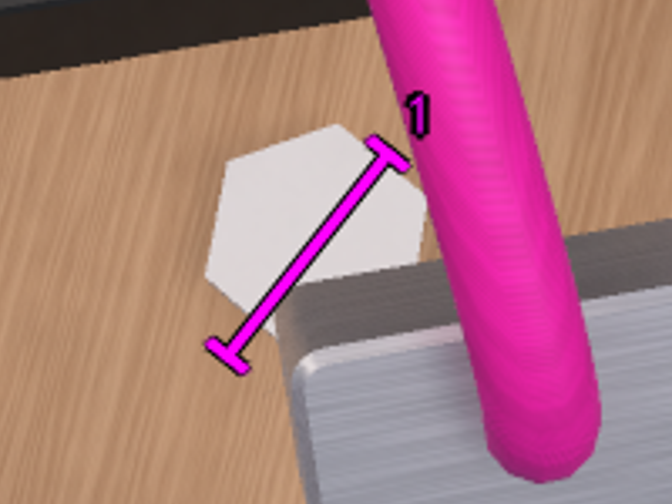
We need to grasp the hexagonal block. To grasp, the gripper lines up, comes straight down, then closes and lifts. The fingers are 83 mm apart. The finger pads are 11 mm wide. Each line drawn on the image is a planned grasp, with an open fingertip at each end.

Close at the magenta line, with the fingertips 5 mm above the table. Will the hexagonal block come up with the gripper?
Yes
